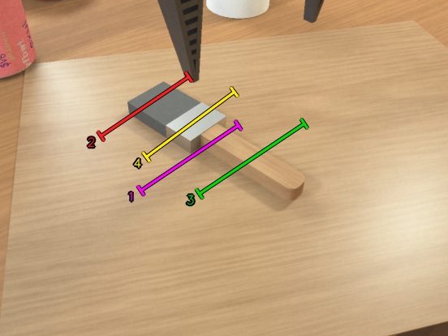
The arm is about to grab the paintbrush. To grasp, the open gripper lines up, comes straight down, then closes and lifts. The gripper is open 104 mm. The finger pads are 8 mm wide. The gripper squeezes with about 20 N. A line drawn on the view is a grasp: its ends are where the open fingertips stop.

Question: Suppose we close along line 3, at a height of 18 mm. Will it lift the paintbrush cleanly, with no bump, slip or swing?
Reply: No.
